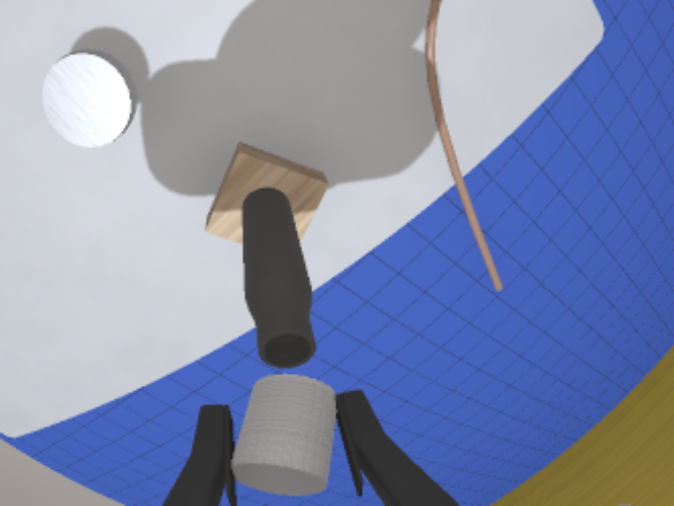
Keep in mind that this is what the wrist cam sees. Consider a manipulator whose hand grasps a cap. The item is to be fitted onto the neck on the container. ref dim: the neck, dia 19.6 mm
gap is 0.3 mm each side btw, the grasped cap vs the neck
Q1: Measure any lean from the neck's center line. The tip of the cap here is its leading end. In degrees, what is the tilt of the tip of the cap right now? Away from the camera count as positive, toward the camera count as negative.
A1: -7.8°
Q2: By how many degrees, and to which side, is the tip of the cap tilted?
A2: 16.2° to the right
